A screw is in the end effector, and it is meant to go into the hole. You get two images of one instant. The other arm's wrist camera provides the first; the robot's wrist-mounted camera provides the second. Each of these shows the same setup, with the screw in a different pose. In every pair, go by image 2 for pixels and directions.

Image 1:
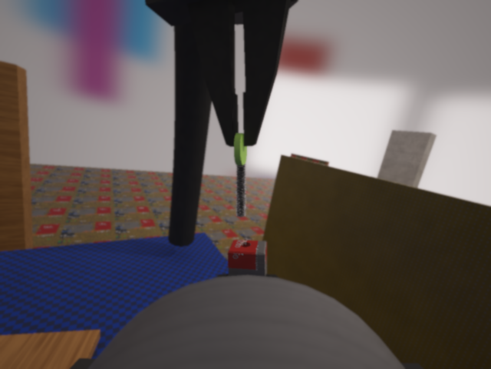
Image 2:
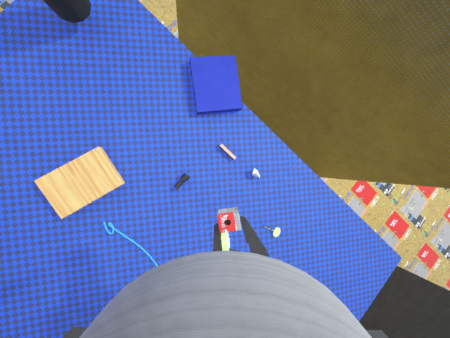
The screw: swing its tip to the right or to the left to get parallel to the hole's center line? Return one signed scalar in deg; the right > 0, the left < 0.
+1
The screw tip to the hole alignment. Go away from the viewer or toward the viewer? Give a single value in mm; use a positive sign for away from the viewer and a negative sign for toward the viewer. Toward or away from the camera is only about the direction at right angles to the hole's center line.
-2.8
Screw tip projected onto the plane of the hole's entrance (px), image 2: (225, 225)
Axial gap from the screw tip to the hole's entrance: 19.8 mm

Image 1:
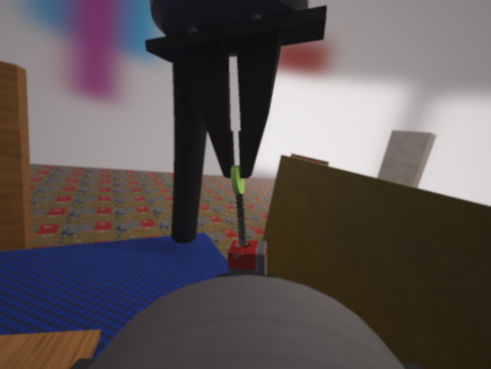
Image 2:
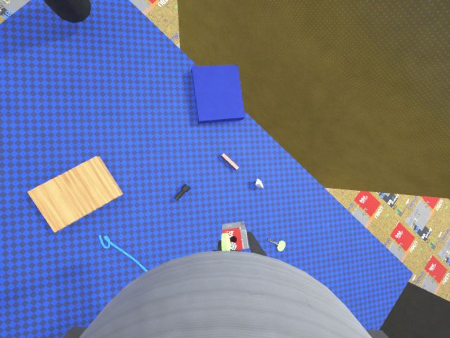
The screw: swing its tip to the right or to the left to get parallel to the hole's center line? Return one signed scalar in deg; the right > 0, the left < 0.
-7
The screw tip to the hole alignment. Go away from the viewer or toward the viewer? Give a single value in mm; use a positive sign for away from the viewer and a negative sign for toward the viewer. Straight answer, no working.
-4.6
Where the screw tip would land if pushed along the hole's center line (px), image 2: (233, 244)
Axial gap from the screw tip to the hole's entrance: 2.1 mm

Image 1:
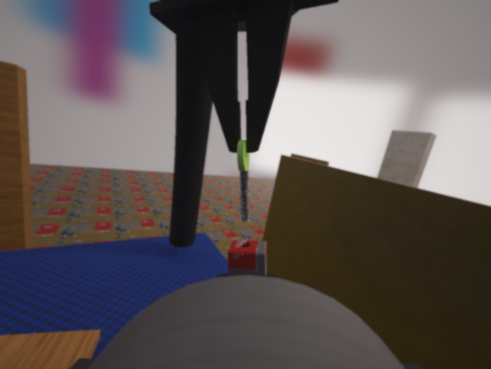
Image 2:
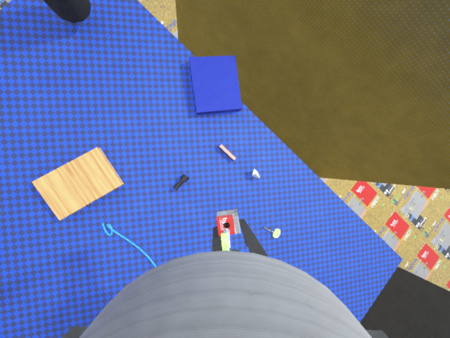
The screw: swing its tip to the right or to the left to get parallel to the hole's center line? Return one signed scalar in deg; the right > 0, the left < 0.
0
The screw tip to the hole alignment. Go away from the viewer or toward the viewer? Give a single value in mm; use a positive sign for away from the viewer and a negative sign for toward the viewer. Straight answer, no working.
0.0
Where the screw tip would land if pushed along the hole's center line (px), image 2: (226, 225)
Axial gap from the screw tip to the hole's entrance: 16.1 mm
